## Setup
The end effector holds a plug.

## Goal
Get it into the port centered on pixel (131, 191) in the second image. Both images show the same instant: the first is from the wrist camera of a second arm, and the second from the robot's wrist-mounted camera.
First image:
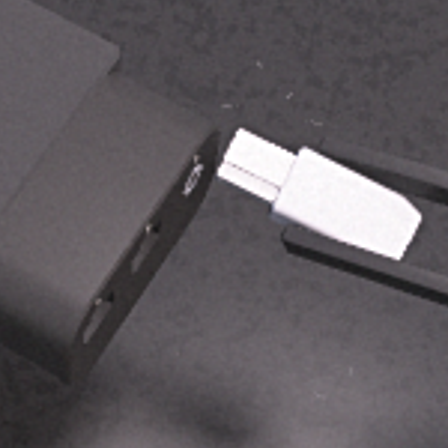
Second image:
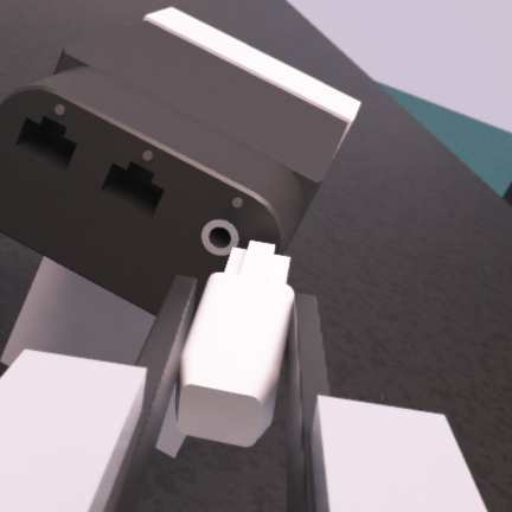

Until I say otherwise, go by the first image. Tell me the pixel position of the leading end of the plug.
[226, 154]
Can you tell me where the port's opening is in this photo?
[146, 247]
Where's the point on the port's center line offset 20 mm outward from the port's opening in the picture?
[221, 289]
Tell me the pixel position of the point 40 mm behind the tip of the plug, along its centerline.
[378, 229]
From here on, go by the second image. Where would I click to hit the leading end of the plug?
[259, 265]
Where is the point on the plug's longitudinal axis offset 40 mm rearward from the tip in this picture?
[226, 388]
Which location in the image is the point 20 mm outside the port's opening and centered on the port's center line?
[98, 220]
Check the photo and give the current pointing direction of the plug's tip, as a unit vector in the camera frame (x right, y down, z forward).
[0.19, -0.41, 0.89]
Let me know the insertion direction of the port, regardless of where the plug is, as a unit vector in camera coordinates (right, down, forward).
[0.23, -0.26, 0.94]
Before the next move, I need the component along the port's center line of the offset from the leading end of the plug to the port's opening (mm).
3.5 mm
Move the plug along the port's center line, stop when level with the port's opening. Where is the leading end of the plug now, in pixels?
[262, 259]
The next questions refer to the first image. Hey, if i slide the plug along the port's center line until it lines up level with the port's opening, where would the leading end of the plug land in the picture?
[214, 148]
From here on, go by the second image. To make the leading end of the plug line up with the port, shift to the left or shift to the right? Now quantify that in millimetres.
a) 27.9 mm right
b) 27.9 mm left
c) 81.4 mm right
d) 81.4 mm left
b
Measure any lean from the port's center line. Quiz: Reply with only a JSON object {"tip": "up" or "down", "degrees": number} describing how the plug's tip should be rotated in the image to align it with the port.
{"tip": "down", "degrees": 9}
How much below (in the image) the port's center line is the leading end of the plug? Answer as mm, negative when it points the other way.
12.8
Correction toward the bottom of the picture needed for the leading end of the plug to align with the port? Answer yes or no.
No
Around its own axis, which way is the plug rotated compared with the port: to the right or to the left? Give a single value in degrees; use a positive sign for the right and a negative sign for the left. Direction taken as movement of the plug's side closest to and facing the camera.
-17
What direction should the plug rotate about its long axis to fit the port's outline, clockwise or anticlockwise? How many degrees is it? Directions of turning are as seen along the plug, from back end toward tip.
Clockwise, 17°
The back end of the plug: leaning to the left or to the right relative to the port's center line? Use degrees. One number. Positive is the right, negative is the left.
3
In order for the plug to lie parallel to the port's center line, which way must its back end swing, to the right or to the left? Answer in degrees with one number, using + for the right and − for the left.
-3
